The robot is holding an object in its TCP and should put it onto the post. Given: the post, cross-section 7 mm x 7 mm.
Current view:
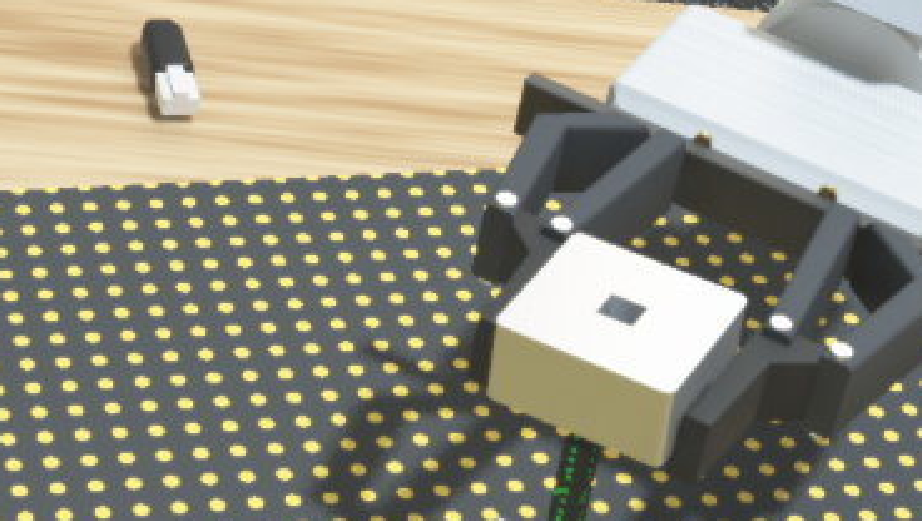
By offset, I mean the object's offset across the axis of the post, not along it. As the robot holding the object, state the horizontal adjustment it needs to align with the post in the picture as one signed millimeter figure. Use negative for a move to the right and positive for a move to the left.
+3 mm
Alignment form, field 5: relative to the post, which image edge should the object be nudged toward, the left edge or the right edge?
Left edge
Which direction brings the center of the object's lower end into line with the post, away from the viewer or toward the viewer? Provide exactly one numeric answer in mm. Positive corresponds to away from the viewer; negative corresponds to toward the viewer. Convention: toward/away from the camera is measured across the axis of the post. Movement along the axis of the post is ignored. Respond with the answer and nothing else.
1
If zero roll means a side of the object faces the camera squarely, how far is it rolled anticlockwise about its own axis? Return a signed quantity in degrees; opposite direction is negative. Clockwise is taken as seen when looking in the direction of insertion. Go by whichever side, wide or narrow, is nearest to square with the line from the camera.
-19
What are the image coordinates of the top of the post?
(583, 438)
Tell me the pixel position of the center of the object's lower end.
(610, 384)
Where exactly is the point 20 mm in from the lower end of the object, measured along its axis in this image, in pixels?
(621, 315)
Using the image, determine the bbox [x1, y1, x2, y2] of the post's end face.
[563, 425, 602, 452]
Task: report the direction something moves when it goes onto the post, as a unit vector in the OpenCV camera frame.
[-0.07, 0.86, 0.51]
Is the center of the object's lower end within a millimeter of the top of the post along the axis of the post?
No
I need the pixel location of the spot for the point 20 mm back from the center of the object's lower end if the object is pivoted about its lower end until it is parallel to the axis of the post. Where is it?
(625, 316)
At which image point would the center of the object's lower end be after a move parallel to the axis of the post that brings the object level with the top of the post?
(597, 443)
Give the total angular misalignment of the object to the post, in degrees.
3°
